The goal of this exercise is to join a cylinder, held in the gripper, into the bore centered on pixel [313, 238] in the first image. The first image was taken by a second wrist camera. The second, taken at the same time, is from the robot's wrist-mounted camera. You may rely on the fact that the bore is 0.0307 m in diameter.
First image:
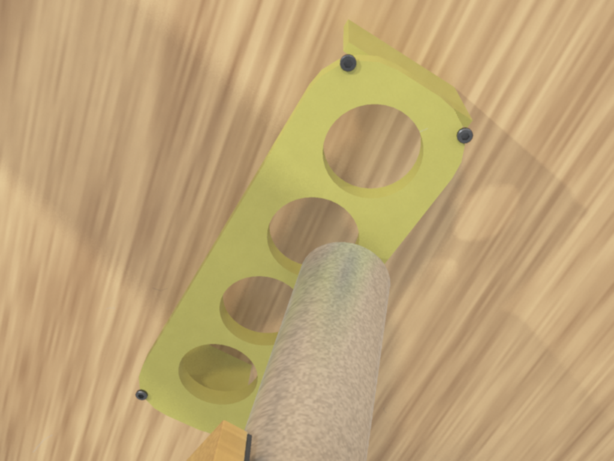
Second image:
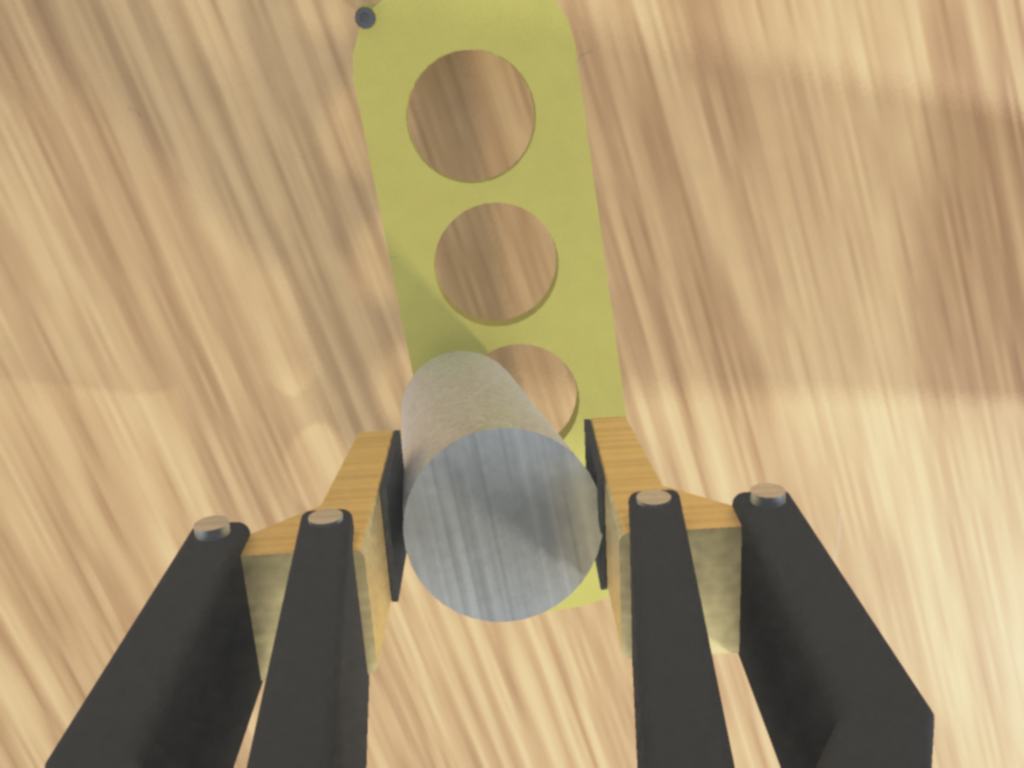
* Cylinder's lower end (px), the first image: (344, 280)
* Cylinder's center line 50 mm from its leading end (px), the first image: (317, 394)
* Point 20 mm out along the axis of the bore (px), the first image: (309, 271)
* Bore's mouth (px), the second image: (519, 402)
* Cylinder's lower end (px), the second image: (461, 410)
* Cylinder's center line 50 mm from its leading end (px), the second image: (477, 452)
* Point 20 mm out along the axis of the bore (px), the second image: (523, 426)
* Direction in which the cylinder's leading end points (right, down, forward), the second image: [-0.11, -0.15, 0.98]
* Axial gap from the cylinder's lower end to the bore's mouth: 9.0 mm
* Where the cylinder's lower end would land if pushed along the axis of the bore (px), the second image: (462, 400)
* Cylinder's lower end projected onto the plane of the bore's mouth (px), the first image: (344, 265)

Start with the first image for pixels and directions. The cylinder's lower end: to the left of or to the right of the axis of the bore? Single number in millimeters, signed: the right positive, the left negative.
11.0

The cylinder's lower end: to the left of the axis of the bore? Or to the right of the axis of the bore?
Right

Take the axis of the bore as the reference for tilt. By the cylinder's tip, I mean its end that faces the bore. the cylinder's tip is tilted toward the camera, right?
yes

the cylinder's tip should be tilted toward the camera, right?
no

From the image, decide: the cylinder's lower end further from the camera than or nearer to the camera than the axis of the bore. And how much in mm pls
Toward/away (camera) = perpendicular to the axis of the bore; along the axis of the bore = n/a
Further, 9.8 mm

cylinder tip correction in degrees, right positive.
-7.9

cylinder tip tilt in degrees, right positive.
7.9
